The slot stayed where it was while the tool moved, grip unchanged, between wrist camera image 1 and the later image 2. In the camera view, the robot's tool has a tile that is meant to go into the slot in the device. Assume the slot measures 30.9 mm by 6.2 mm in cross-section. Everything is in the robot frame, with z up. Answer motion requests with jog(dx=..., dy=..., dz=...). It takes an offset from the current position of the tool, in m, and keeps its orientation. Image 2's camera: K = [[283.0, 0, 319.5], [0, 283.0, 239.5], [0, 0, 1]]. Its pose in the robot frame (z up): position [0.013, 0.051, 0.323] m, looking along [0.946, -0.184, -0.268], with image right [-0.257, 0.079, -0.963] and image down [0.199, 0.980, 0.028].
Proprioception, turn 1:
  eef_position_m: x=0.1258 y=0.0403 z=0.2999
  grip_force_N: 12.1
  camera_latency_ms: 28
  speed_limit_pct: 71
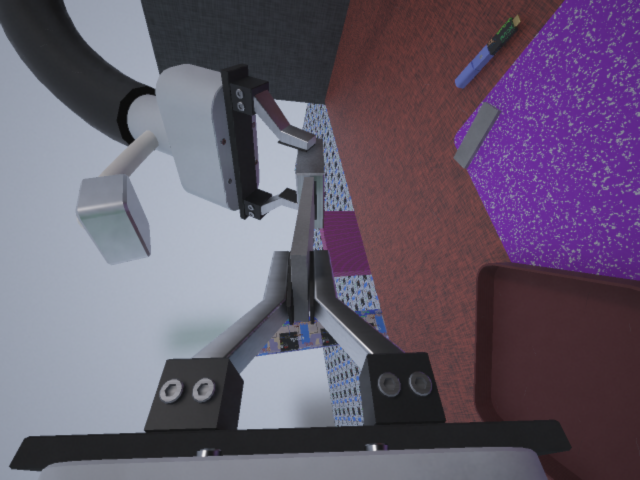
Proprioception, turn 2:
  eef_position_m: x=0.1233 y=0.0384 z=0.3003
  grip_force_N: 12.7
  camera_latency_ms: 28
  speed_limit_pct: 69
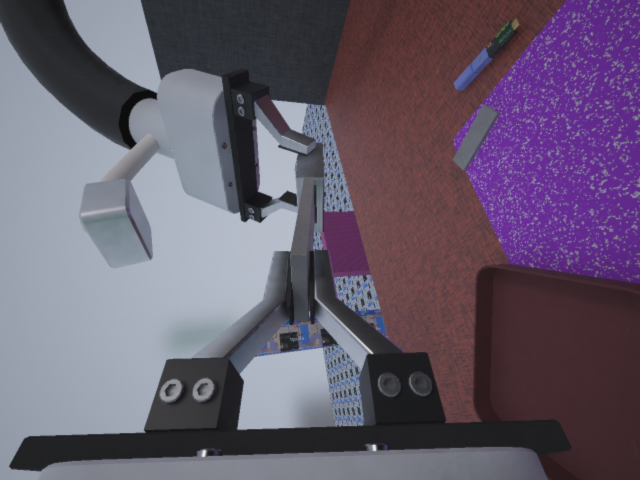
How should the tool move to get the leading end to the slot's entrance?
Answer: jog(dx=0.0168, dy=-0.0029, dz=-0.0058)

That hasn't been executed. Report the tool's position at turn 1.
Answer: x=0.1258 y=0.0403 z=0.2999

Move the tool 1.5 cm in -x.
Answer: jog(dx=-0.0150, dy=0.0000, dz=0.0000)
